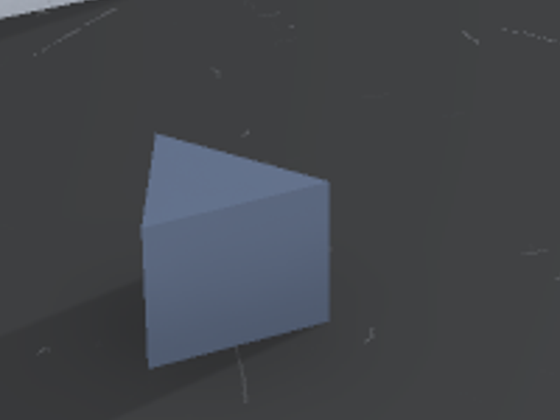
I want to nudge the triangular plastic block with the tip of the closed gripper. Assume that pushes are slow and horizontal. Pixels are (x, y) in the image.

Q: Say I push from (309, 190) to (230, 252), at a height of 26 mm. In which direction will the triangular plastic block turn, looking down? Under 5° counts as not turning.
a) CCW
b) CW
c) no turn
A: b
